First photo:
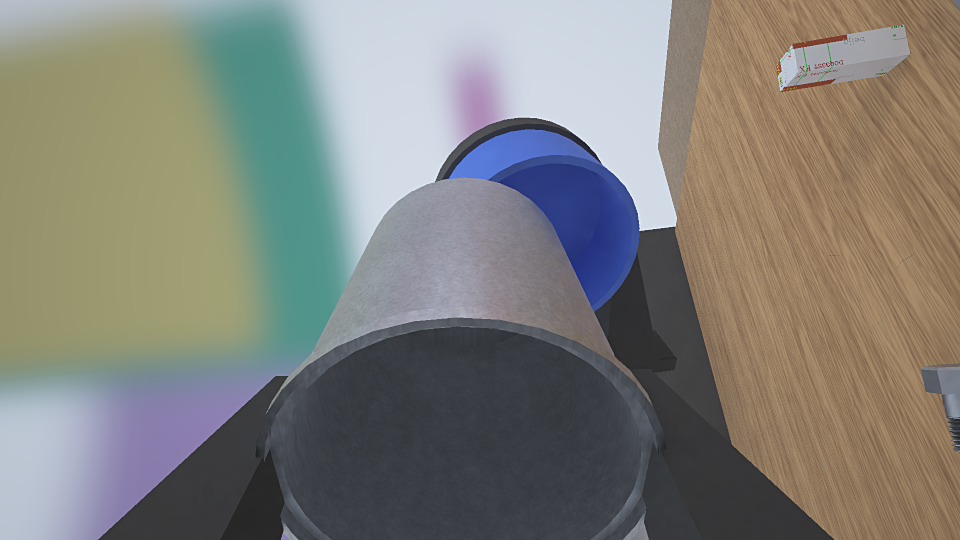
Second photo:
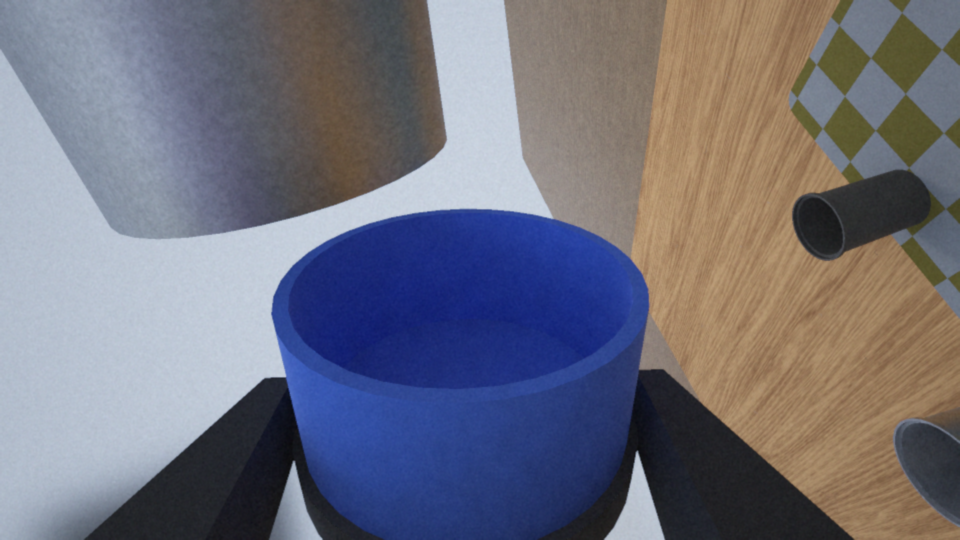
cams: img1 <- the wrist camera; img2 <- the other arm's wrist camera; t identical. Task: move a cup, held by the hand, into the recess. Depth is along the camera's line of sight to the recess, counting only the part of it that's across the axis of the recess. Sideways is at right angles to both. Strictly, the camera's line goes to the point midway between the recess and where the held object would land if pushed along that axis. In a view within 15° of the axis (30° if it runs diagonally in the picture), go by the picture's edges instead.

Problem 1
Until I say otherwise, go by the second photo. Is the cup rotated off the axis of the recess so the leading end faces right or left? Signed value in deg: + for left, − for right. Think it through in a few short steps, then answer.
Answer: Leading end at (288, 166)
10 mm back along its center line: (260, 85)
If it were straight, that would be at (273, 84)
The difference has a component of 13.0 px left
At about 8.89 px/mm, that's 13.0 / 8.89 = 1.5 mm
Its back end leans asin(1.5 / 10) = 9° that way, so its leading end points right
So: -9

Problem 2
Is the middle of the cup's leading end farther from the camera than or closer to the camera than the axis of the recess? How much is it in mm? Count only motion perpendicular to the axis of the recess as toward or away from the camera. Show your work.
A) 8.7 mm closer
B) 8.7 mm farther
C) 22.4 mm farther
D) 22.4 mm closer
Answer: The second photo: leading end at (288, 166), recess at (461, 276)
The first photo: leading end at (465, 271), recess at (545, 251)
Let g be the gap along the axis, d the offset away from the second photo's camera, and s the offset to the right in the second photo
s ≈ -20.3 mm
In the second photo it looks 14.7 mm out along the axis: 0.87 g + 0.48 d + 0.08 s = 14.7
In the first photo it looks -5.2 mm out along the axis: 0.53 g - 0.8 d + 0.28 s = -5.2
Solving: g = 14.0 mm, d = 8.7 mm
So: B

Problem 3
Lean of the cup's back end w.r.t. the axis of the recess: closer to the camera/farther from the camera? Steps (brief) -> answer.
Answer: If it were straight, the cup would be seen about 74° from end-on
It's seen about 77° from end-on
Its back end leans 77 - 74 = 3° farther from the camera, so its leading end points closer to the camera
So: Farther
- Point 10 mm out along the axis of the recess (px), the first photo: (557, 271)
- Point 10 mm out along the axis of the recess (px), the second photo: (459, 206)
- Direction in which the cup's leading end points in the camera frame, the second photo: [0.16, 0.87, 0.47]
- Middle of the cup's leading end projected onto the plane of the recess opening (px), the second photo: (307, 263)
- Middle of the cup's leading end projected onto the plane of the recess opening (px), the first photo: (456, 242)

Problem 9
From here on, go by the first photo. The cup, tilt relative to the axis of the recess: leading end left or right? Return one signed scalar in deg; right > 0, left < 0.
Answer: 8

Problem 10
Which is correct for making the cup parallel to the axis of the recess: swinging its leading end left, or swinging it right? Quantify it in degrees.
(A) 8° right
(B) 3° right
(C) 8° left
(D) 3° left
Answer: C
